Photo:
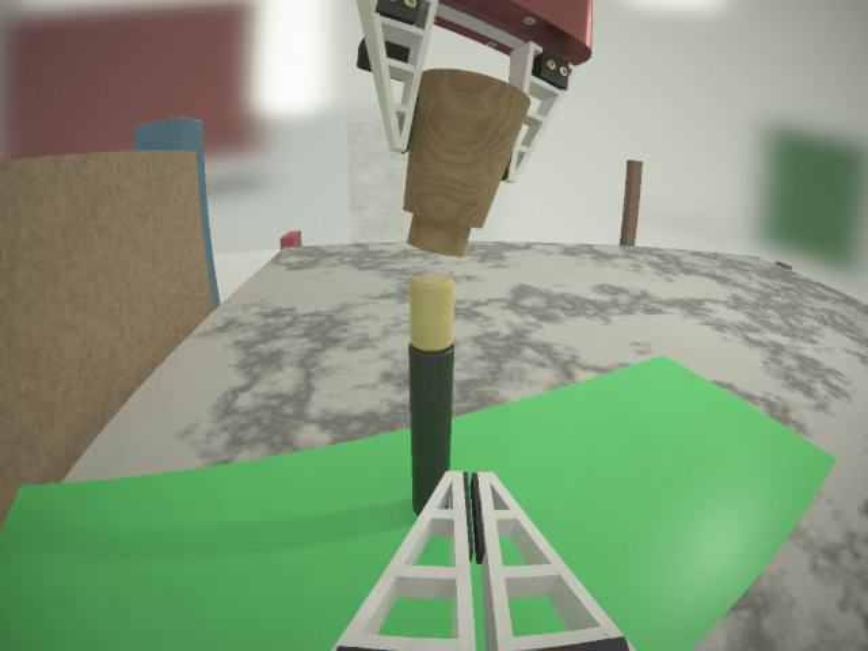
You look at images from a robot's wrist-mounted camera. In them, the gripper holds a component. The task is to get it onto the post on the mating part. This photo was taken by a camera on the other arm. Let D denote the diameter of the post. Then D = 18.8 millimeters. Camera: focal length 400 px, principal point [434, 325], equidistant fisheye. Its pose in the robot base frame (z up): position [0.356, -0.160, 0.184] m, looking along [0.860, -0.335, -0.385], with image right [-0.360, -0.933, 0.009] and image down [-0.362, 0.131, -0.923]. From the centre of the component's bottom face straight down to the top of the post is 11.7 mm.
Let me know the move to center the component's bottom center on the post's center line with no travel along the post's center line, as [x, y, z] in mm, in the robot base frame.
[-3.8, 2.9, 0.0]

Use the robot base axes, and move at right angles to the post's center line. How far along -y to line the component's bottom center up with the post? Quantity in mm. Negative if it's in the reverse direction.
-2.9

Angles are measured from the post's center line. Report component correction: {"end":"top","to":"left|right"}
{"end":"top","to":"left"}

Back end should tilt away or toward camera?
toward

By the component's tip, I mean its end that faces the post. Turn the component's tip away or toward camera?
away

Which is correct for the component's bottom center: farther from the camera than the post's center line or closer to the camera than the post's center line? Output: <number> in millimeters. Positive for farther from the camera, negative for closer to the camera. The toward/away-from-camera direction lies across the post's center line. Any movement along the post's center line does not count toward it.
4.6

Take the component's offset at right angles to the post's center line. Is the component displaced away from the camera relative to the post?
Yes
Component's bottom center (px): [435, 249]
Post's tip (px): [431, 278]
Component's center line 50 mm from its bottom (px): [463, 134]
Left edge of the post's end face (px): [414, 278]
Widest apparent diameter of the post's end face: 36 px
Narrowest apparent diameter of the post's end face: 10 px
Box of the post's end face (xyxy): [414, 273, 449, 283]
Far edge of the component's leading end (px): [434, 245]
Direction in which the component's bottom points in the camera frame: [-0.23, 0.92, 0.31]
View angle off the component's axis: 83 degrees
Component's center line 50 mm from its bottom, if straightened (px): [436, 130]
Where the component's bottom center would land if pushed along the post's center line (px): [435, 275]
